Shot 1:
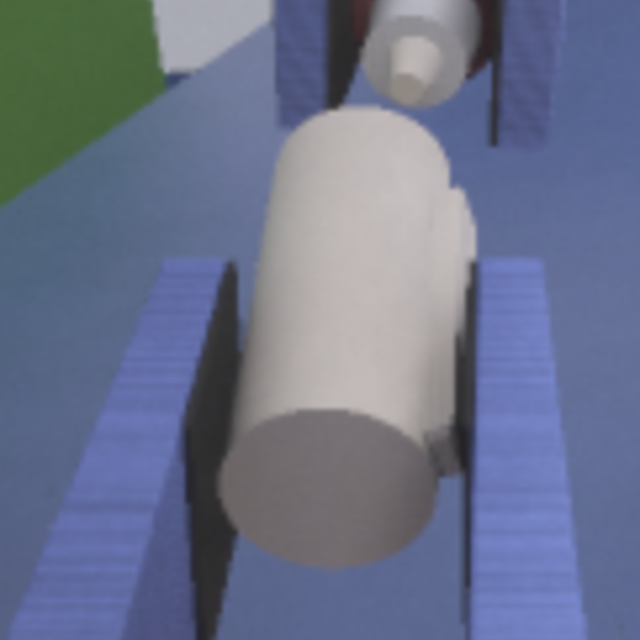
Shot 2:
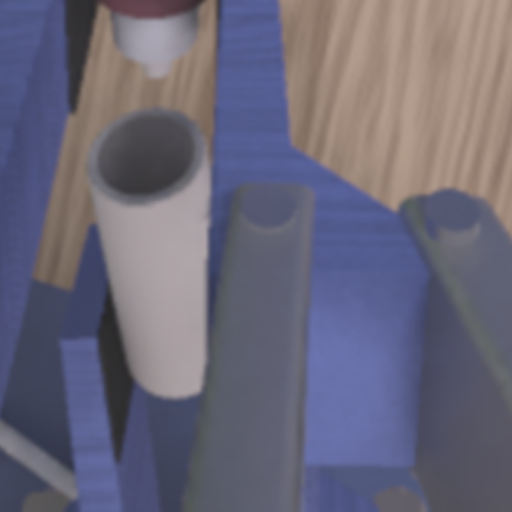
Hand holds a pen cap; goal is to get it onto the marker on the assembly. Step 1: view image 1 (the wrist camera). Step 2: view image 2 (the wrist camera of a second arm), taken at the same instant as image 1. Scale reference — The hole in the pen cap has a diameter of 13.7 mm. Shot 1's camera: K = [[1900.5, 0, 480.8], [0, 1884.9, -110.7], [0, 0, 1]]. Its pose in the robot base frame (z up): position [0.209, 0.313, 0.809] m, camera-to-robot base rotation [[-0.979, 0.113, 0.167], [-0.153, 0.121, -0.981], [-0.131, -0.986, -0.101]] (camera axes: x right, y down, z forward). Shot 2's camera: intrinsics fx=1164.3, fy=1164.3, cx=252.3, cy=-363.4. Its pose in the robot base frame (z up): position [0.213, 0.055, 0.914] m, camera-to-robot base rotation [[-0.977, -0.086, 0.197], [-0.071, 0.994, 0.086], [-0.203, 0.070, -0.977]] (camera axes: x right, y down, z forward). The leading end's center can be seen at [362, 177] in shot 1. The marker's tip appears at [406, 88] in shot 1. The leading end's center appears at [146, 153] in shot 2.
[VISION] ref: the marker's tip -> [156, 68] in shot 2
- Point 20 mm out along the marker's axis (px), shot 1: [375, 194]
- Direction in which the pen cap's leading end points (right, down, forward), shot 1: [0.01, -0.46, 0.89]
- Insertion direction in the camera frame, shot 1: [0.11, -0.40, 0.91]
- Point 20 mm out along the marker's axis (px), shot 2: [159, 183]
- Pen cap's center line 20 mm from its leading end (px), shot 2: [164, 252]
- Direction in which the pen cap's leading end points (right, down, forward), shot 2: [-0.09, -0.90, -0.42]
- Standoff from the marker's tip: 15.7 mm
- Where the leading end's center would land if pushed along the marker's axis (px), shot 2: [143, 62]
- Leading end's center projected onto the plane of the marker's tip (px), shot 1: [388, 95]
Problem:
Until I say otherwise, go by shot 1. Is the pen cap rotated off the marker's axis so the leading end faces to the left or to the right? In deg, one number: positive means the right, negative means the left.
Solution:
-6
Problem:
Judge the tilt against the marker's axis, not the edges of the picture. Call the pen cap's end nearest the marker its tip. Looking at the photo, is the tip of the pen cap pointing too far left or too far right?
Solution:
It's pointing too far left.
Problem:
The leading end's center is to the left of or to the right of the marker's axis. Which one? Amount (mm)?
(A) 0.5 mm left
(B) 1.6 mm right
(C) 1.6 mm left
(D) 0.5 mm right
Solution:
C
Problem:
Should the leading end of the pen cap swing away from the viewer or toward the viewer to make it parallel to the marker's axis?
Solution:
Away
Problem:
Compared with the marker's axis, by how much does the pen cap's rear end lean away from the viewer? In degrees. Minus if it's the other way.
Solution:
2
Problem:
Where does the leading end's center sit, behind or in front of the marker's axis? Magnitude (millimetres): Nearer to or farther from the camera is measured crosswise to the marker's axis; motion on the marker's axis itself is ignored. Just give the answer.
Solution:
1.4 mm behind
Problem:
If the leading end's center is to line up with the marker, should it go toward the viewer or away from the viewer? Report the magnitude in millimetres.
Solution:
1.4 mm toward
